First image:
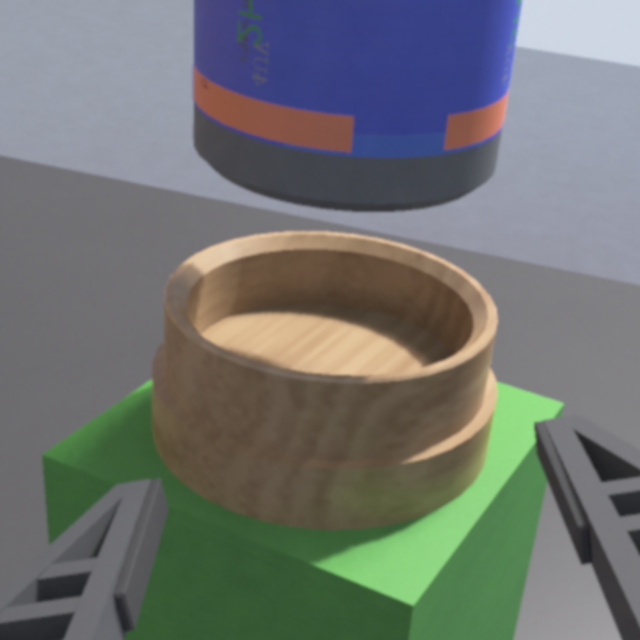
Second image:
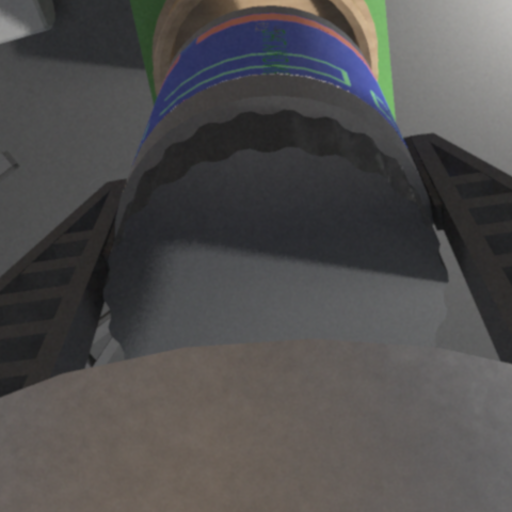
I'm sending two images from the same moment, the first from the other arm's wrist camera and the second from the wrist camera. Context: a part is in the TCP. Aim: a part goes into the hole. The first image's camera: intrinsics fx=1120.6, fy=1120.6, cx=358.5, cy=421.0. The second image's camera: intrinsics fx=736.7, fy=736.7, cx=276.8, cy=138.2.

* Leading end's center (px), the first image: (344, 160)
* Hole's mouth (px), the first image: (332, 296)
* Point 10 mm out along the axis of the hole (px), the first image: (336, 238)
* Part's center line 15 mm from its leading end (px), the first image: (352, 59)
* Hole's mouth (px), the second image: (266, 76)
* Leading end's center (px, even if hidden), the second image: (269, 110)
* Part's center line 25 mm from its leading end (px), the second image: (271, 159)
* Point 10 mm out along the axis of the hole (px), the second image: (266, 90)
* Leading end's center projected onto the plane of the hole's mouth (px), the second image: (268, 76)
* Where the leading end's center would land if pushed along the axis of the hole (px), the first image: (333, 295)
